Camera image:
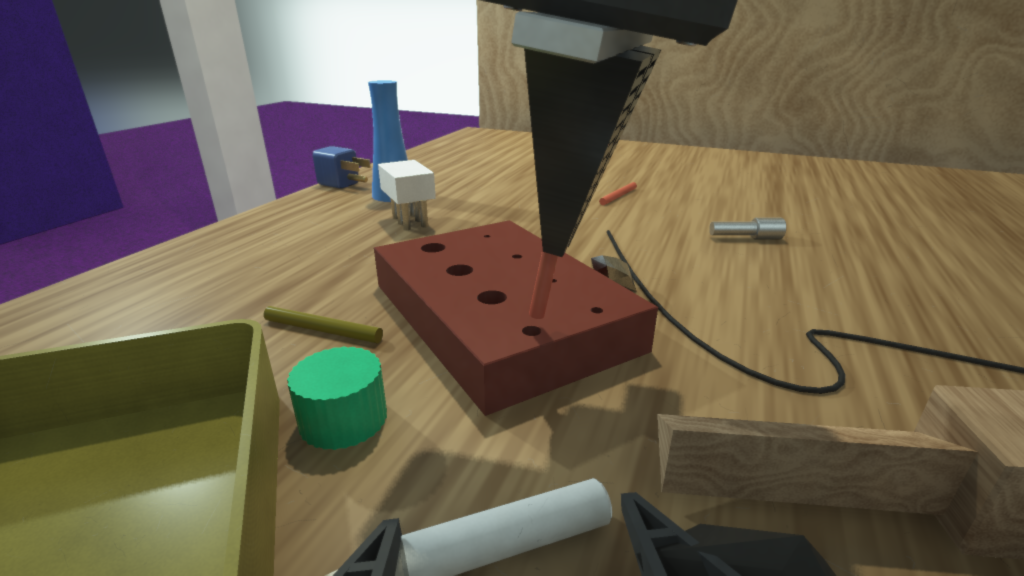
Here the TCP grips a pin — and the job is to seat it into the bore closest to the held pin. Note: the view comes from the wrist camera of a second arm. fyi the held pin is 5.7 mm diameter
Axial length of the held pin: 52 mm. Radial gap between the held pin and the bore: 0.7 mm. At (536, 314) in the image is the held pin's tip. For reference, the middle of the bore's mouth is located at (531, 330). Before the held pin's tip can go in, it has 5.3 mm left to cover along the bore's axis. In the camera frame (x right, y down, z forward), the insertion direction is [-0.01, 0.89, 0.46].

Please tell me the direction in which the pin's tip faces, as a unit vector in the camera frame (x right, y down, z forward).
[-0.17, 0.86, 0.49]

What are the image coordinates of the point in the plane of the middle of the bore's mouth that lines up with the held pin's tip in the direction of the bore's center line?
(536, 327)

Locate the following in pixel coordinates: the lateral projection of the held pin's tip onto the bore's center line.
(532, 318)

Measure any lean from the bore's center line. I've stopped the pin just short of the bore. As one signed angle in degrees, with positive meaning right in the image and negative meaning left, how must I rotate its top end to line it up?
-9°

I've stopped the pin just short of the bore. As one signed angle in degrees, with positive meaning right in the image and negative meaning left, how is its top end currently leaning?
9°

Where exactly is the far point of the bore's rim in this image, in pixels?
(531, 325)

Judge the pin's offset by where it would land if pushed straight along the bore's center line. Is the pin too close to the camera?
No.

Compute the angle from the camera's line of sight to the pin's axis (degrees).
59°

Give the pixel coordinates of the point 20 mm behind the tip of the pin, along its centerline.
(547, 266)
